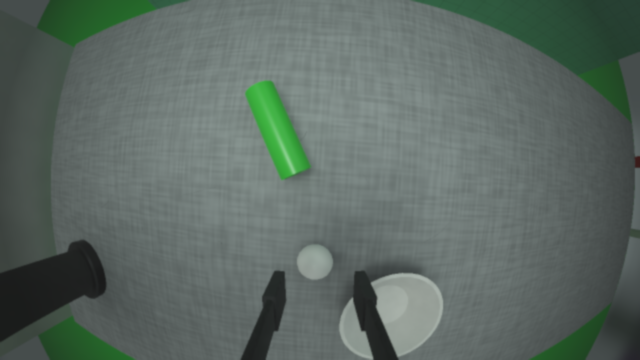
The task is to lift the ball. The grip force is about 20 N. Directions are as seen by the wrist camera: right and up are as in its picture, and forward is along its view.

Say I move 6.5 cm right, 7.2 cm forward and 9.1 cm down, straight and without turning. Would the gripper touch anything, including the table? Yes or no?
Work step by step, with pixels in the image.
Path of the gripper's tip: (319, 287) to (382, 330)
Height above the table: 8.3 cm to 1.3 cm
After 9.3 cm, a finger hits the bowl at (346, 315).
Answer: Yes
